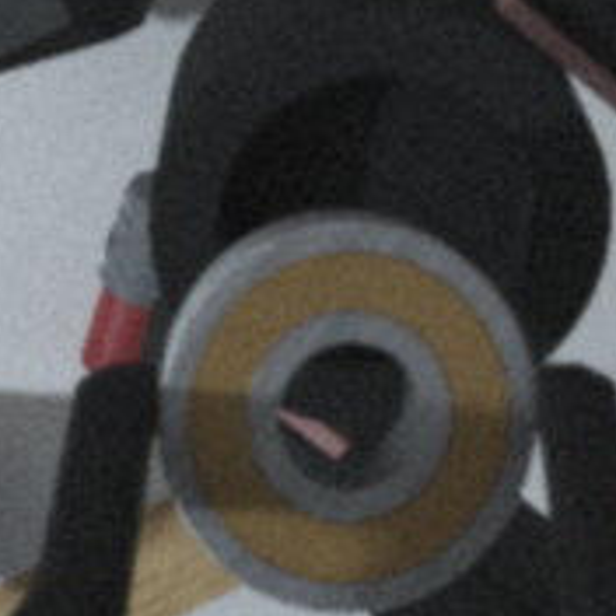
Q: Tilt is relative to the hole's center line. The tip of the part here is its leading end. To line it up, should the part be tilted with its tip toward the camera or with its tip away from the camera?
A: Tilt it 21° with its tip toward the camera.
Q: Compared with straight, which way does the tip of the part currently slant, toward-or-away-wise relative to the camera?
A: Away from the camera
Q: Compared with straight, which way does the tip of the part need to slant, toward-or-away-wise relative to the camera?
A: Toward the camera
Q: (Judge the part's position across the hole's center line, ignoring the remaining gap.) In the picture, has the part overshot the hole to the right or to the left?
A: It has overshot to the left.
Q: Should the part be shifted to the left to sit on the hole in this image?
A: No
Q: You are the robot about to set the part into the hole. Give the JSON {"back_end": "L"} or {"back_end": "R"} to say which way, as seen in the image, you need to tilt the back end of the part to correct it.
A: {"back_end": "L"}
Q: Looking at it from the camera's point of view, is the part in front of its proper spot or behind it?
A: behind
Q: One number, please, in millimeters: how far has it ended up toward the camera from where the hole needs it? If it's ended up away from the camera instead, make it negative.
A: -5.2 mm
